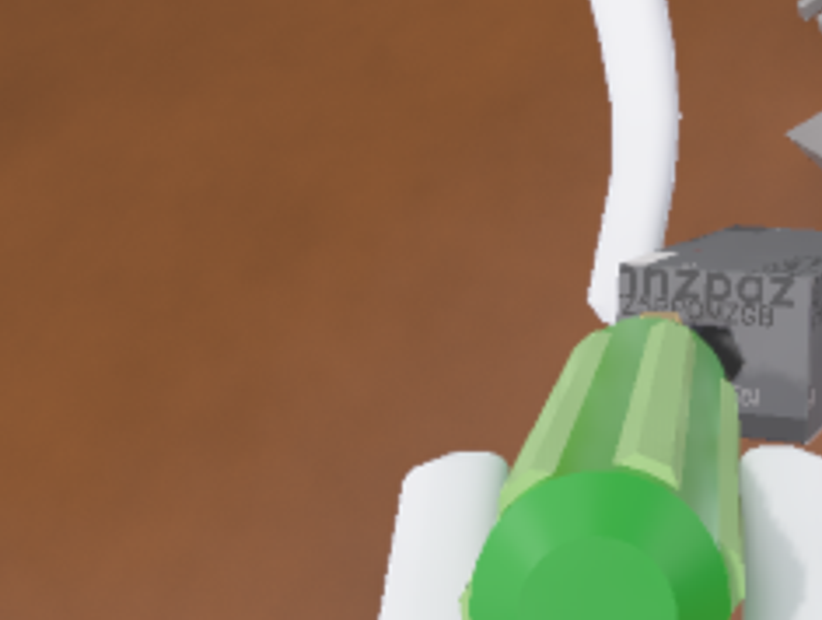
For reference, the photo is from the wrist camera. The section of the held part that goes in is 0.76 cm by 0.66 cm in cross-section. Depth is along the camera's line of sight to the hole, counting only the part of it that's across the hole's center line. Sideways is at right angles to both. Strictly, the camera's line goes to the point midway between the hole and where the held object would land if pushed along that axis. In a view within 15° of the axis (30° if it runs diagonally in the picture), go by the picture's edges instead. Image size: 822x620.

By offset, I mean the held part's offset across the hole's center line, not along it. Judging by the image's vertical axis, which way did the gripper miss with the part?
Up
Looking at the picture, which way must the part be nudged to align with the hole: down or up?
Down
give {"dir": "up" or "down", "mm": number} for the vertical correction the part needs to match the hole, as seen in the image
{"dir": "down", "mm": 4.1}
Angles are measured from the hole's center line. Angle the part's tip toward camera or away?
toward
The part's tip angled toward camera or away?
away
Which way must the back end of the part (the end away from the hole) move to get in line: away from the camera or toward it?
Away from the camera
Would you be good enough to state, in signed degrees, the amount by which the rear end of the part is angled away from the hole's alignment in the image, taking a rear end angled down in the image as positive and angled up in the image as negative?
+7°
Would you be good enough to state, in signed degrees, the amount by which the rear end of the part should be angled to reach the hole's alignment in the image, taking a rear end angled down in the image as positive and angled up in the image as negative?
-7°
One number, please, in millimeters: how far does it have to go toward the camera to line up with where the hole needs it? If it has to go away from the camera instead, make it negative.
+2.5 mm
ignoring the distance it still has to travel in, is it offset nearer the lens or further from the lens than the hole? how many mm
further from the lens, 2.5 mm
